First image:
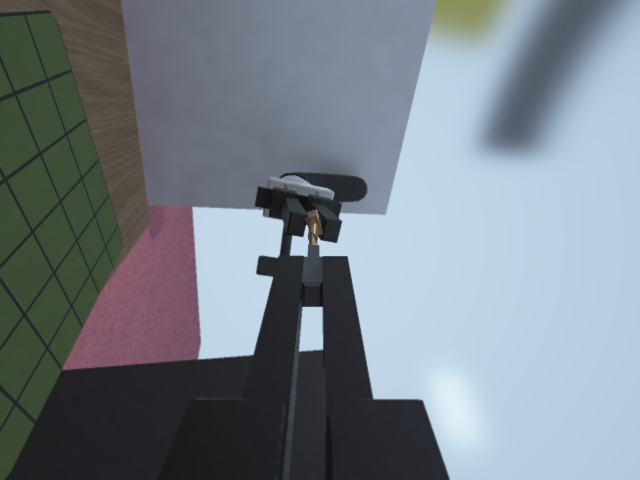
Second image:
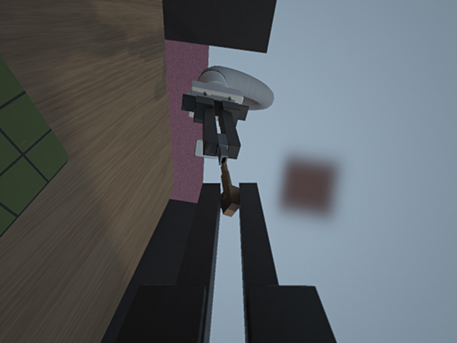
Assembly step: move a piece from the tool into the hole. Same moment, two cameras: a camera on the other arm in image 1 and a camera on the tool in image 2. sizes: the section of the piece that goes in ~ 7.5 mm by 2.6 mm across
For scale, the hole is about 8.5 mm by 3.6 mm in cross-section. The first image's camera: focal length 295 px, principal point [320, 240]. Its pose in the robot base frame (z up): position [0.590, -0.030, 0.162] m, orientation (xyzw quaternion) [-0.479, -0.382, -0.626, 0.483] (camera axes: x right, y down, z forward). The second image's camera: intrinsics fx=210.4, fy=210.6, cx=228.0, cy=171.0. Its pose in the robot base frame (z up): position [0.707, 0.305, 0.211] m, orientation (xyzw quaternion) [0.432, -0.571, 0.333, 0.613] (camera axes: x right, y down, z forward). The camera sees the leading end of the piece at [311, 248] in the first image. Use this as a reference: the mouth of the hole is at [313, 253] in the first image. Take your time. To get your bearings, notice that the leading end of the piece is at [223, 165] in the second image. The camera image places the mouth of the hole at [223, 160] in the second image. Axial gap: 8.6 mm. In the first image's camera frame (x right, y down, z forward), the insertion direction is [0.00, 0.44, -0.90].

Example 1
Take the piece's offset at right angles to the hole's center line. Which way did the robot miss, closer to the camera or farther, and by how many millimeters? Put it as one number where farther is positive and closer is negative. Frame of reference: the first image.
+1.0 mm
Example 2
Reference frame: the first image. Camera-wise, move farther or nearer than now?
Nearer
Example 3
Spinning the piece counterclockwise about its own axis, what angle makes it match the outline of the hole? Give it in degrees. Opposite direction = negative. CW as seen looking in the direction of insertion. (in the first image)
18
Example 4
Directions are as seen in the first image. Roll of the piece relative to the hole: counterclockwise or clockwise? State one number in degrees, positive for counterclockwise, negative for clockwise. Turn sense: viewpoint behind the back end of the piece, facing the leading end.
-18
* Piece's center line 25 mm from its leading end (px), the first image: [313, 232]
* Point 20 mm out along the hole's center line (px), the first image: [314, 238]
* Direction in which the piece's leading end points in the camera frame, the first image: [-0.02, 0.42, -0.91]
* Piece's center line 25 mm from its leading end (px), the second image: [226, 183]
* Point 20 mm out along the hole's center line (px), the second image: [225, 174]
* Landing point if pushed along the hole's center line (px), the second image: [222, 159]
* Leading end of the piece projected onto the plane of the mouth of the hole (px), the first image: [311, 255]
